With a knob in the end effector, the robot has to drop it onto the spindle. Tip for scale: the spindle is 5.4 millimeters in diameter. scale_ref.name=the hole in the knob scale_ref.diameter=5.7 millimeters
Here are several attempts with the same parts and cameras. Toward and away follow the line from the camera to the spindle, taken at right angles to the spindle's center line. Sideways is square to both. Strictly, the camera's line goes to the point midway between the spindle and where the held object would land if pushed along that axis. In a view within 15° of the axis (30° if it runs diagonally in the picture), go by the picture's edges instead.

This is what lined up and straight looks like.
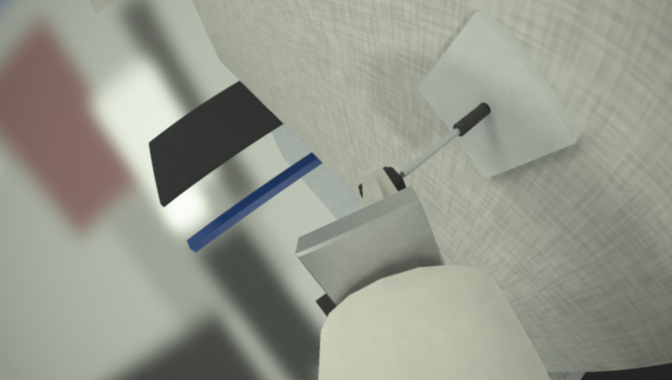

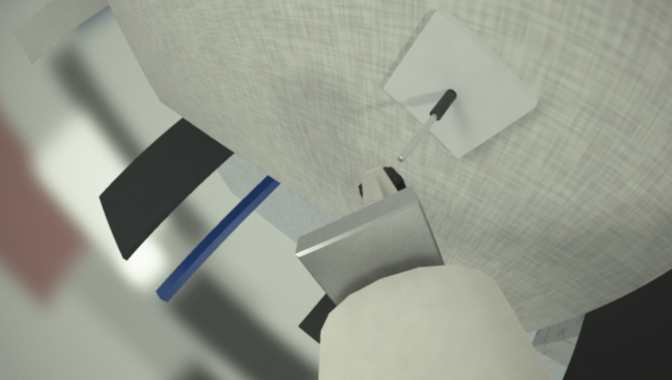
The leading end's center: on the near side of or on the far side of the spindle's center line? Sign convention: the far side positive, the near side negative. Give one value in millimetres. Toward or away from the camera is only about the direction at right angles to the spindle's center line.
-8.6

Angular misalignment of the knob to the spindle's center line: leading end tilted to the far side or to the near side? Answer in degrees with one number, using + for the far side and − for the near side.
-8.8

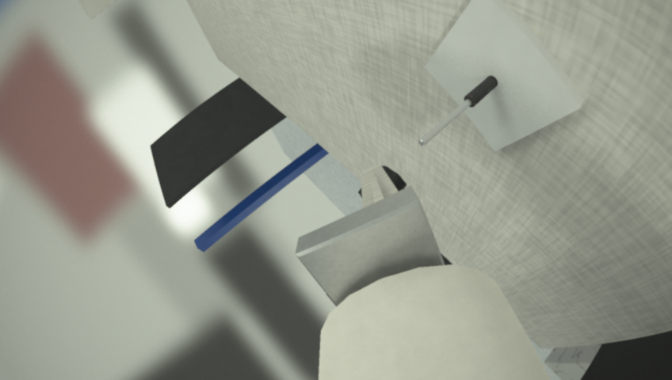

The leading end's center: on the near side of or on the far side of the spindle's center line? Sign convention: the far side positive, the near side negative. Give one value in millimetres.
2.1

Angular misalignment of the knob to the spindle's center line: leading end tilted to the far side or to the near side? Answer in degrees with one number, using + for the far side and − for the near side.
-6.1

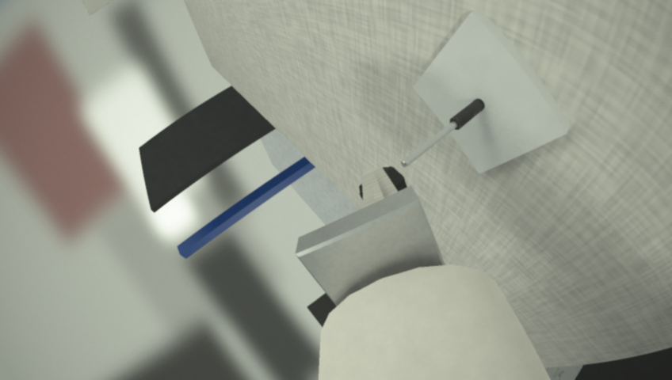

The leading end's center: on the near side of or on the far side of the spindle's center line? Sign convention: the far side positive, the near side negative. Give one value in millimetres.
-1.6

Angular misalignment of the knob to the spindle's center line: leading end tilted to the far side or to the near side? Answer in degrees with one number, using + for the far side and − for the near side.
5.3

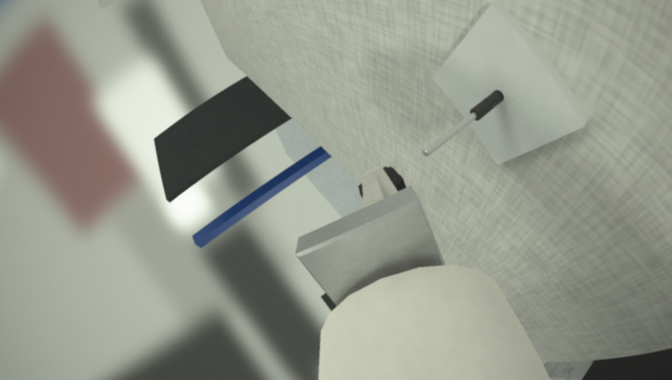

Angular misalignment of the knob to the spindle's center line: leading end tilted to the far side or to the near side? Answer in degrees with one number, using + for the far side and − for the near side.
0.8

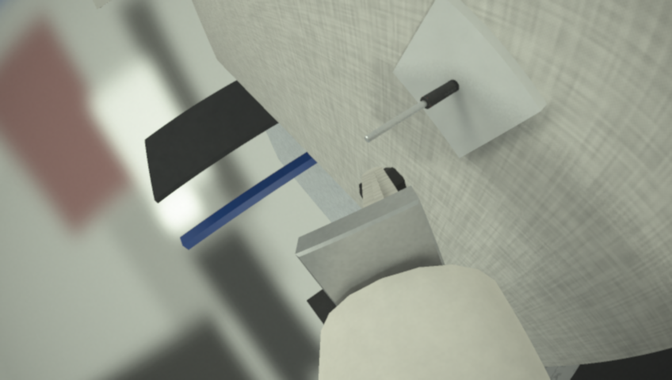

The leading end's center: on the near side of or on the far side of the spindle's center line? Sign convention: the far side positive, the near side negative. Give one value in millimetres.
-10.1

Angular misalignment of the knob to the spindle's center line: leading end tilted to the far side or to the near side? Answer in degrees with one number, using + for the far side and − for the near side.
3.6

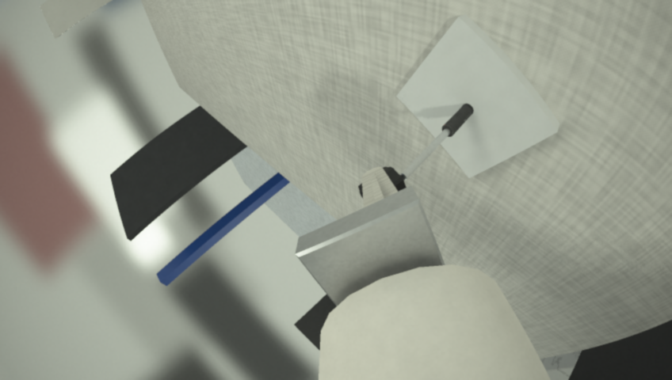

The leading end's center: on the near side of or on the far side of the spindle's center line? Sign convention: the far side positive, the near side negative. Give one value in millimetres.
0.4

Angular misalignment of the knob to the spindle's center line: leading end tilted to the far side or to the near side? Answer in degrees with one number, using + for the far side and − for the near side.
-8.1

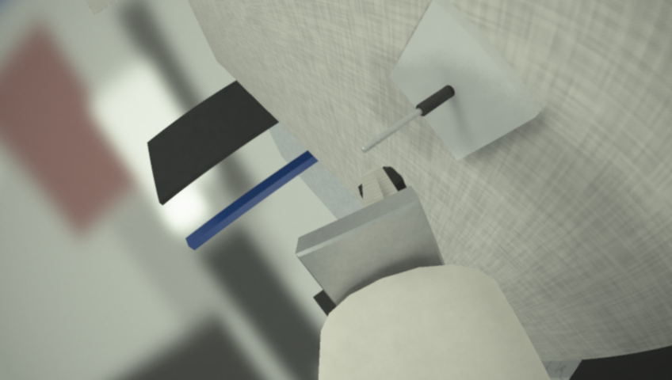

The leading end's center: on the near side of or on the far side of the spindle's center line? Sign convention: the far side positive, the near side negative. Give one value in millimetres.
-17.5
